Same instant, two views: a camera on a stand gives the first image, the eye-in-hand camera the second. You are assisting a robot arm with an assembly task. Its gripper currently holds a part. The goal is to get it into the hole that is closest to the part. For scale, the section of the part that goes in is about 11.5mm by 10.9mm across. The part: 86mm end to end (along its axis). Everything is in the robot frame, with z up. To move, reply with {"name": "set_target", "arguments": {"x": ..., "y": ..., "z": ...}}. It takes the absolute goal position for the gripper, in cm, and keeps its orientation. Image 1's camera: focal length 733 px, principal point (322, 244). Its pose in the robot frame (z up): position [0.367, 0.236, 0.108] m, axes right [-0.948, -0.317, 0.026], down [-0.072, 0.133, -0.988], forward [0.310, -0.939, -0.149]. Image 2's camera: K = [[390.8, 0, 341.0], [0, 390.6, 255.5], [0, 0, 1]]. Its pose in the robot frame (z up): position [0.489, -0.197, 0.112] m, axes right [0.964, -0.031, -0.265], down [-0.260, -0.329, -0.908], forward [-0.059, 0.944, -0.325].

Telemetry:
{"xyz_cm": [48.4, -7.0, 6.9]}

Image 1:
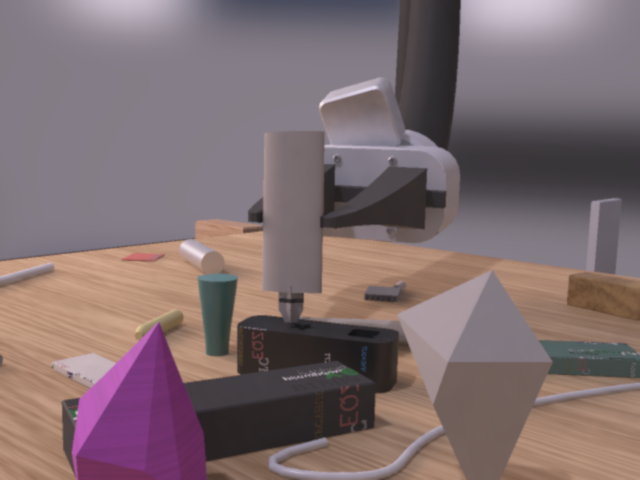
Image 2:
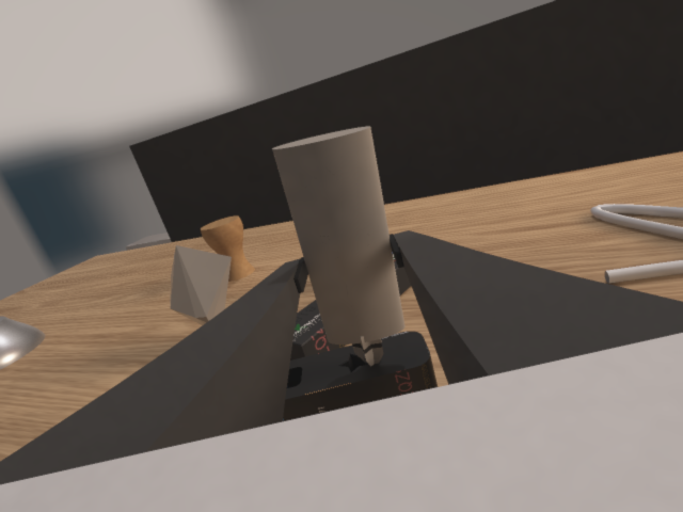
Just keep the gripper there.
{"name": "set_target", "arguments": {"x": 48.4, "y": -7.0, "z": 6.9}}
